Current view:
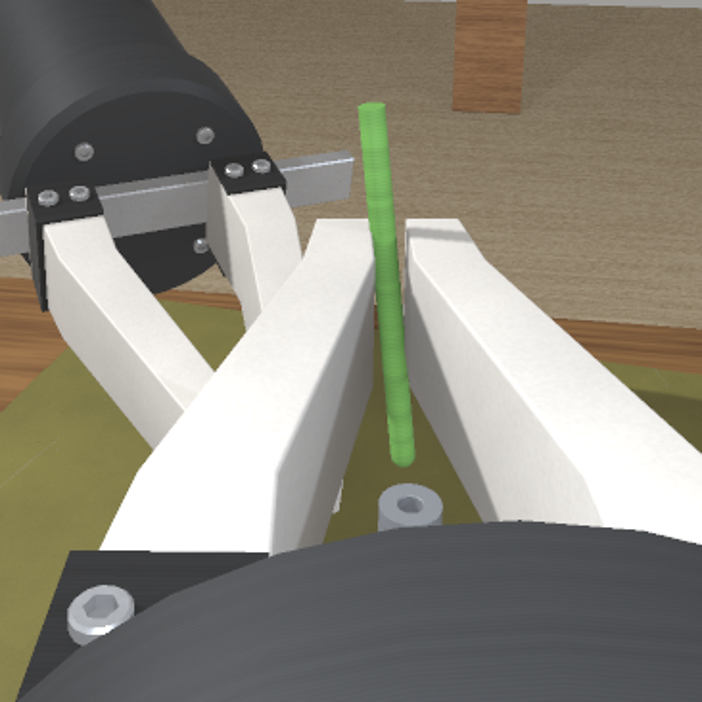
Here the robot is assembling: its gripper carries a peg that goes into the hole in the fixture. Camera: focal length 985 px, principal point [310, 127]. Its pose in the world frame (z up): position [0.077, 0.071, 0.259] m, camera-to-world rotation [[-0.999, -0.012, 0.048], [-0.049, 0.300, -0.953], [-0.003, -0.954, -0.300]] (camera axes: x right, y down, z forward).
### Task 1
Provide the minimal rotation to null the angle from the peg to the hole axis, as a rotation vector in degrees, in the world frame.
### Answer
[1, -6, 0]

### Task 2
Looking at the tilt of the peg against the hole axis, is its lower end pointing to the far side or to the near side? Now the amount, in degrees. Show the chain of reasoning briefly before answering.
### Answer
If it were straight, the peg would be seen about 54° from end-on
It's seen about 53° from end-on
Its tail end leans 54 - 53 = 1° to the near side, so its lower end points to the far side
=> Far side, 1°

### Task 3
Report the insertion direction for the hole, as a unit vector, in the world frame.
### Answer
[0.00, 0.00, -1.00]

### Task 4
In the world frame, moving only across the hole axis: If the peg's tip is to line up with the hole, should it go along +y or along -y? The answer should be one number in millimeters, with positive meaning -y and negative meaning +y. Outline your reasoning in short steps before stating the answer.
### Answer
Move right ≈ 1.4 mm, along [-1.00, 0.07, 0.00]
Move to the far side ≈ 3.6 mm, along [-0.07, -1.00, 0.00]
y: 1.4 × 0.07 + 3.6 × -1.0 = -3.5 mm
=> 3.5

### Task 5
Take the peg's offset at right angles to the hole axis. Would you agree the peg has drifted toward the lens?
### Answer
Yes

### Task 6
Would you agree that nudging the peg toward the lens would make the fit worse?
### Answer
Yes

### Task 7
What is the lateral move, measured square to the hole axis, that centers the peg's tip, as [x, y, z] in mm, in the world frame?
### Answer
[-1.7, -3.5, 0.0]

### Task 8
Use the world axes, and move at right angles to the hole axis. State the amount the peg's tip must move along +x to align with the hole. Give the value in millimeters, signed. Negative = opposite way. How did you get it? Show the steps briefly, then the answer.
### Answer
Move right ≈ 1.4 mm, along [-1.00, 0.07, 0.00]
Move to the far side ≈ 3.6 mm, along [-0.07, -1.00, 0.00]
x: 1.4 × -1.0 + 3.6 × -0.07 = -1.7 mm
=> -1.7

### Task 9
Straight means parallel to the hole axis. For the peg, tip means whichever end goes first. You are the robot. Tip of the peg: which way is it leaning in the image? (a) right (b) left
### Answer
a

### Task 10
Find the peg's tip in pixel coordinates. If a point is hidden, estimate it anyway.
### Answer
[403, 464]

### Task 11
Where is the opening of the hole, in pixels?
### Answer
[410, 504]

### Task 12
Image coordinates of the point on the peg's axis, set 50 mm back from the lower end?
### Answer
[380, 205]

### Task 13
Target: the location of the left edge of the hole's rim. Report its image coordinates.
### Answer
[398, 503]

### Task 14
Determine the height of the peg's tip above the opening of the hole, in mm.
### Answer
11.1 mm

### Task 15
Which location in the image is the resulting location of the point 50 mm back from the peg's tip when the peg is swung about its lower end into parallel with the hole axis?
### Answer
[411, 203]

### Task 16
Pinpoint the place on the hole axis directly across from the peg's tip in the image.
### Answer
[412, 452]

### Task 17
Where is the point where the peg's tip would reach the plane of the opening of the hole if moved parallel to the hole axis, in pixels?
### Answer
[402, 516]
